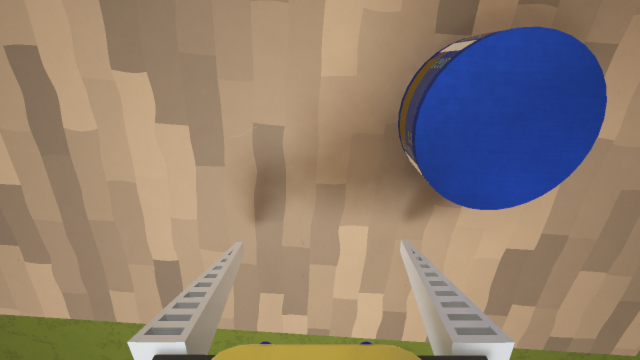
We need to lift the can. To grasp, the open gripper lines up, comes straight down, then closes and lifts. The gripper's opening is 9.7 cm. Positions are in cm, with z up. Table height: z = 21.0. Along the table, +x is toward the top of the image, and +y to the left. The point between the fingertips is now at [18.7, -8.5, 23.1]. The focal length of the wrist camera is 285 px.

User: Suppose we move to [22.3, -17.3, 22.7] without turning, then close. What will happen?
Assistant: It slips out as the fingers close.

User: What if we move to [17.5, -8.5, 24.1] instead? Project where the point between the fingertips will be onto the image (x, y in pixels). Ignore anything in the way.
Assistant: [321, 273]

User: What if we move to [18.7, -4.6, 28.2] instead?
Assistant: [233, 311]

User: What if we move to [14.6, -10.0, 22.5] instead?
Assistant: [343, 290]
